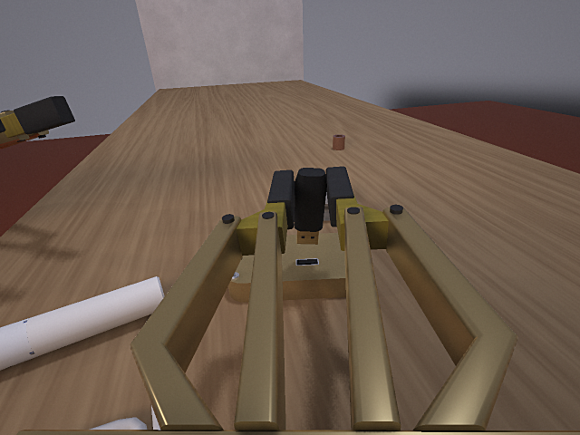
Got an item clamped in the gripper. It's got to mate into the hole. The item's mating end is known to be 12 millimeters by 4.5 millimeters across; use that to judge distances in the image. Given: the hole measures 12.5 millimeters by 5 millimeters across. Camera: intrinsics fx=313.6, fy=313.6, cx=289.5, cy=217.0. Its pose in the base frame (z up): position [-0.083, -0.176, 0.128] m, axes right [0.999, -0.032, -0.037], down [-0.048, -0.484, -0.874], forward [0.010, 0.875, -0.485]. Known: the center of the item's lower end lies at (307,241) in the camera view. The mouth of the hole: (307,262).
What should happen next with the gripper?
Swing the item's tail end 3° to the left and 13° away from the viewer, pivoting on its leading end. Twist it 4° anticlockwise, as seen from its tail end. Then push it straight in.
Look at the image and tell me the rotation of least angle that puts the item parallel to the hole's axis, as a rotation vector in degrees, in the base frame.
[-14, -2, 0]
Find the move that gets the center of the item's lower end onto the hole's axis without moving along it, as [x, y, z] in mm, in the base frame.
[-0.1, -0.1, 0.0]
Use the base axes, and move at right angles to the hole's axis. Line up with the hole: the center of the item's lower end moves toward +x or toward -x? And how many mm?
0 mm
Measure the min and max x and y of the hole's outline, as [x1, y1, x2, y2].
[296, 258, 318, 265]
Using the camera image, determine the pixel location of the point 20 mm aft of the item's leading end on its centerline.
(308,215)
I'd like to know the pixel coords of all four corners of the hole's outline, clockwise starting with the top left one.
(296,260), (317,258), (318,264), (296,265)
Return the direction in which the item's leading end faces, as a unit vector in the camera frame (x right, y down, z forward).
[-0.01, 0.74, 0.68]
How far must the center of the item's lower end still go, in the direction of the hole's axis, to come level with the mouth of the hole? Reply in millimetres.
14 mm
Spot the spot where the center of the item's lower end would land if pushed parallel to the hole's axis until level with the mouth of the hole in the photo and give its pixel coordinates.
(307,261)
